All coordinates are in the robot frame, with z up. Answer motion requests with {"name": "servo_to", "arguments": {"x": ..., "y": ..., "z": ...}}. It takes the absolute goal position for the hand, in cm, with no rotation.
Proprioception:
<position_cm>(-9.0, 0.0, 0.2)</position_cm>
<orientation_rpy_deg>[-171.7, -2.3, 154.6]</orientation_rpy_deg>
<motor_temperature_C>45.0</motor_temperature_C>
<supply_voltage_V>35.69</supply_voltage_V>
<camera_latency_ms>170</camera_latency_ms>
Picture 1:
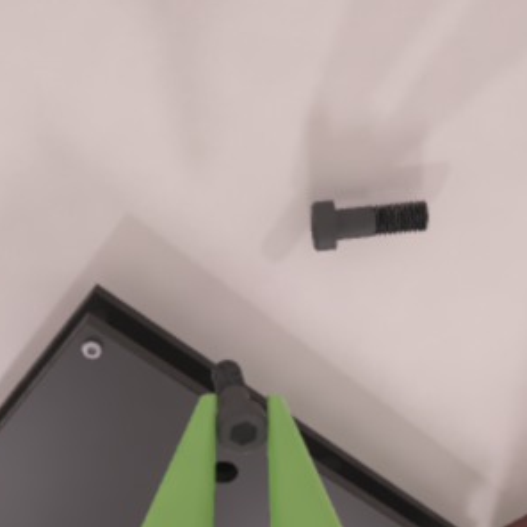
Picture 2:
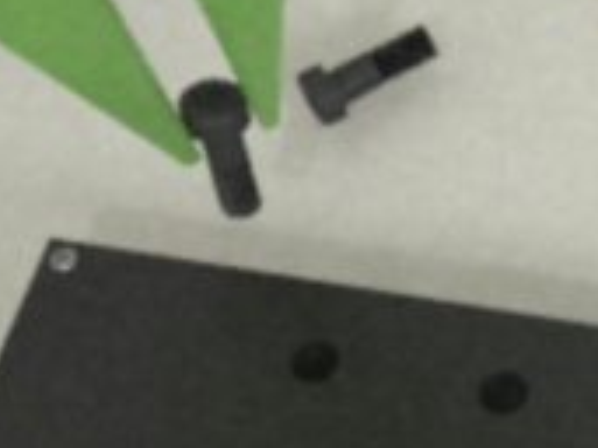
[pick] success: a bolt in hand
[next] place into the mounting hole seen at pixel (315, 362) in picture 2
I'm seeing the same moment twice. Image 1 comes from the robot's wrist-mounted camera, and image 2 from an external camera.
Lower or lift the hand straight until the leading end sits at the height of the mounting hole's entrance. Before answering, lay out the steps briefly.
Now at (-9.0, 0.0, 0.2)
Move by (0.0, 0.0, -0.3)
x: -9.0 + 0.0 = -9.0
y: 0.0 + 0.0 = 0.0
z: 0.2 - 0.3 = -0.1
Answer: {"name": "servo_to", "arguments": {"x": -9.0, "y": 0.0, "z": -0.1}}

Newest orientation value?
[-171.7, -2.3, 154.6]
